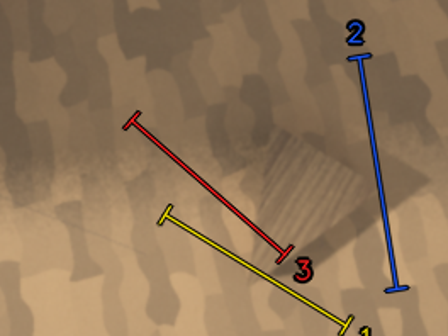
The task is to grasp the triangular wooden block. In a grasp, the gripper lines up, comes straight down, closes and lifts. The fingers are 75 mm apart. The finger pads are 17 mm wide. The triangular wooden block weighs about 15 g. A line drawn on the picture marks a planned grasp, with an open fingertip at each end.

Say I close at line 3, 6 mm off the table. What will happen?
A finger hits the triangular wooden block on the way in.
